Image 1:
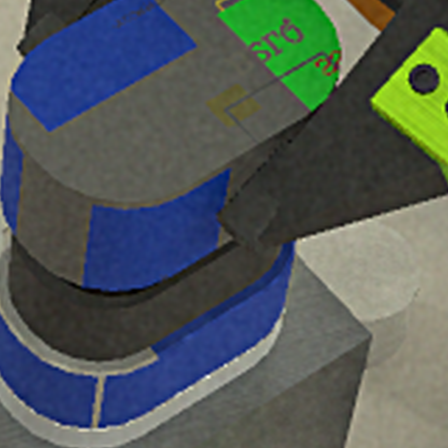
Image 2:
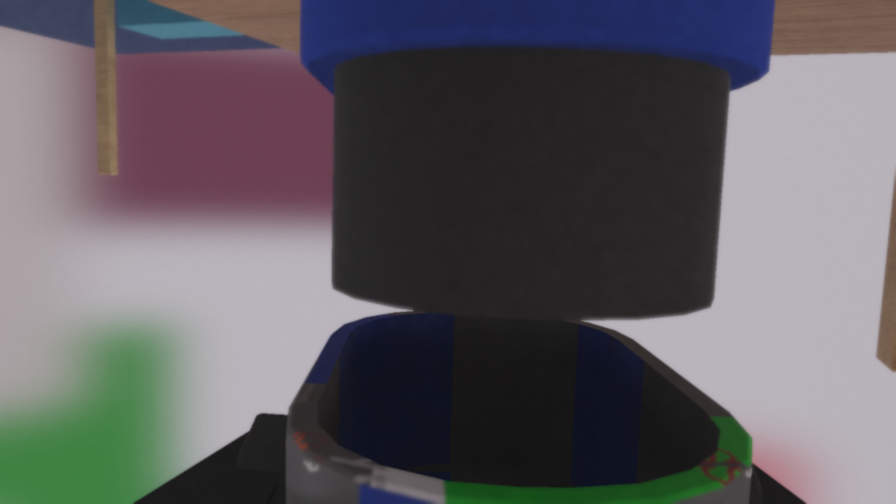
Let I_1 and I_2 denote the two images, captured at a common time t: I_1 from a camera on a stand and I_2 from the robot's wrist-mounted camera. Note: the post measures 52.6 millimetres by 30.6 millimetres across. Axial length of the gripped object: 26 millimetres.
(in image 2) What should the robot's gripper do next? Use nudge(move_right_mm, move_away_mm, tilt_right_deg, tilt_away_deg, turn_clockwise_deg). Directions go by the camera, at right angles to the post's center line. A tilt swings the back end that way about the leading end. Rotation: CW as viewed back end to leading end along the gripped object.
nudge(-0.1, 0.5, 0, 0, 0)
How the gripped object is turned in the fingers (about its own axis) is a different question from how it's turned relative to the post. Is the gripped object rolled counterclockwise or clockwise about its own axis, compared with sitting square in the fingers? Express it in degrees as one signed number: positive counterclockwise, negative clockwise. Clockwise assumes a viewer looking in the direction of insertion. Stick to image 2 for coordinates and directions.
-7.1
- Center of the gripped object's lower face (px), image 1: (161, 168)
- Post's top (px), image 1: (153, 203)
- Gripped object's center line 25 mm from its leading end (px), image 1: (174, 81)
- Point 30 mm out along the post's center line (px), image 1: (169, 101)
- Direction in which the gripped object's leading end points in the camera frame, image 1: [-0.01, 0.60, 0.80]
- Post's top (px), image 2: (500, 265)
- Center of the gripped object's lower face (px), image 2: (496, 365)
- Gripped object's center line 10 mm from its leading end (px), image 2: (492, 459)
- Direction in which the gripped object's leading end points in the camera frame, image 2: [0.03, -0.99, -0.11]
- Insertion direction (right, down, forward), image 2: [0.03, -0.99, -0.11]
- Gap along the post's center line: 10 mm
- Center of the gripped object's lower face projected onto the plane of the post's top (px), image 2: (500, 266)
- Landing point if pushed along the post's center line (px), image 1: (156, 202)
